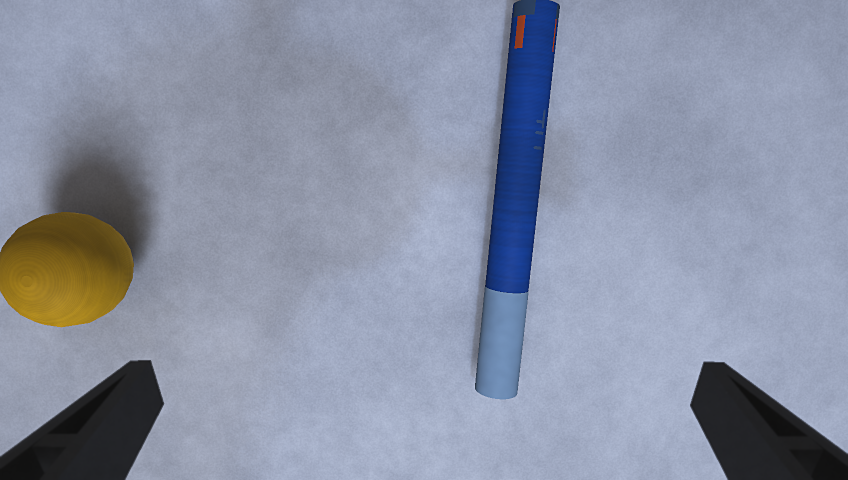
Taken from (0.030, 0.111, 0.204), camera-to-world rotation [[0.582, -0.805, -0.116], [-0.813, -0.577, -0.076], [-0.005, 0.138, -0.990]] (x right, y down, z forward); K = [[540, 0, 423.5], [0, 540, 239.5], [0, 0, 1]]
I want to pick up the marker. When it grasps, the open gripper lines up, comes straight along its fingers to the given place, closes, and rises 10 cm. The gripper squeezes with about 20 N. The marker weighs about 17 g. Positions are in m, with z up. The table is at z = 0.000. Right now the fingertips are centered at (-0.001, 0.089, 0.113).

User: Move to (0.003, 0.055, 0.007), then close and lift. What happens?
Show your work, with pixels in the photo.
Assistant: Open fingertips: (380, 310) and (635, 311)
Their height above the table: 0.007 m
Way in: clear.
The fingers overlap it by 0.012 m from their tips.
Width at the pads: 0.016 m
Once gripped, the pads press on it head-on.
Weight: about 17 g
Center of mass: (515, 208)
The pads can hold that.
Answer: It's held firmly, and lifts cleanly.

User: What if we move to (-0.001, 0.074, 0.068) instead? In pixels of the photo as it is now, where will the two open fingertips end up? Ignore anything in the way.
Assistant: (289, 346) and (657, 347)

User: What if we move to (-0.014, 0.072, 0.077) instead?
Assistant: (258, 402) and (644, 403)

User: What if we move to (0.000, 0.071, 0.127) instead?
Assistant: (212, 476) and (832, 478)

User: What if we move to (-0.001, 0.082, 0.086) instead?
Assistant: (237, 351) and (659, 352)

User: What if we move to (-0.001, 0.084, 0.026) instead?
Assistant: (295, 287) and (578, 287)

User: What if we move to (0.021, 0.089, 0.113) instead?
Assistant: (225, 283) and (779, 284)

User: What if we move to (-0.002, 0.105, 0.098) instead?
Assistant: (125, 311) and (598, 312)
